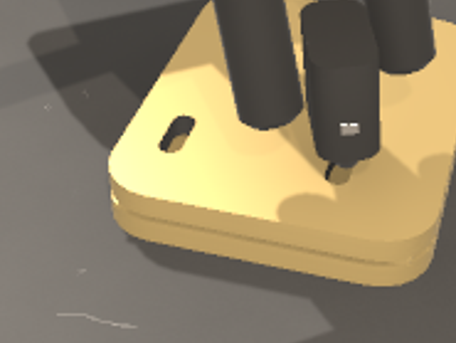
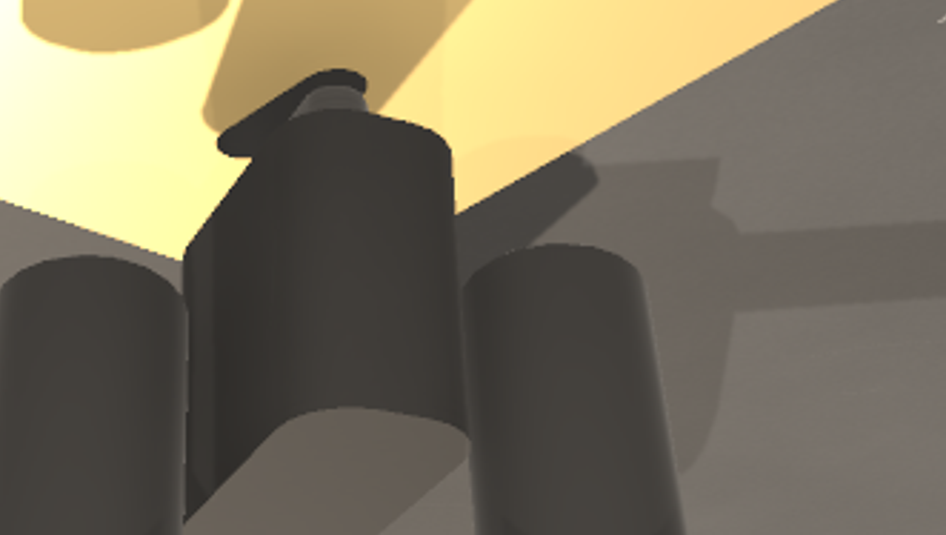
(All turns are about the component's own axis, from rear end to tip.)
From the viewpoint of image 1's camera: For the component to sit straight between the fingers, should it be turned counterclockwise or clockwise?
counterclockwise
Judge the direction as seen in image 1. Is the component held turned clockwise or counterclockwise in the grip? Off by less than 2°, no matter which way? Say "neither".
clockwise
